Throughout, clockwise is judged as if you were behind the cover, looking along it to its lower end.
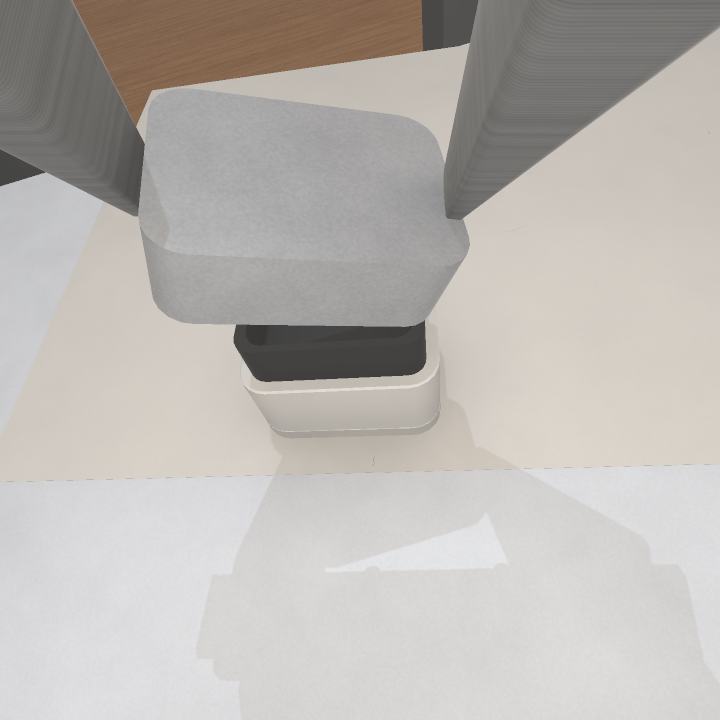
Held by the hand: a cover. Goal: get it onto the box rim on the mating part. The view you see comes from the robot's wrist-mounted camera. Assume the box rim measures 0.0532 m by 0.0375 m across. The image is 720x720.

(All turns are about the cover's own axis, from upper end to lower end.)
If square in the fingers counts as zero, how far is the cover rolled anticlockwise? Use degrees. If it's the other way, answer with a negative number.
10
